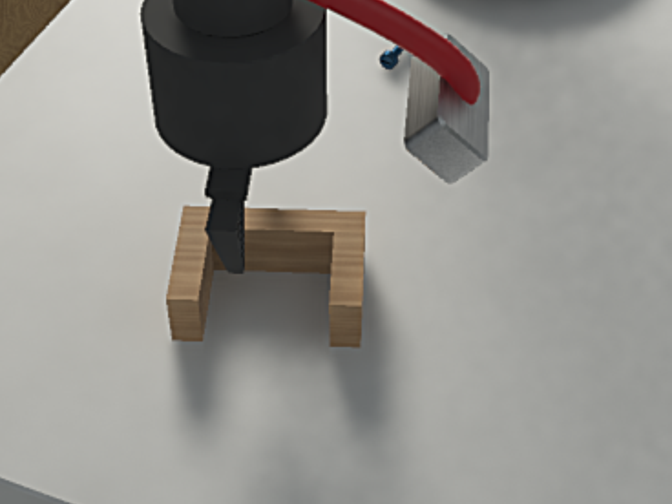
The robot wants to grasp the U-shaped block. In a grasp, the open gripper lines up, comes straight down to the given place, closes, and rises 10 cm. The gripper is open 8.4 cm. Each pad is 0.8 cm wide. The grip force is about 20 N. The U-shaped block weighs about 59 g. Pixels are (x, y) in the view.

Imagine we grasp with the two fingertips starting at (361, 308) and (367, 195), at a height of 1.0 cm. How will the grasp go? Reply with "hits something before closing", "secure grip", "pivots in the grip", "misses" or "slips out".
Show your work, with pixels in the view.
Way in: a finger hits the U-shaped block at (362, 280).
Answer: hits something before closing
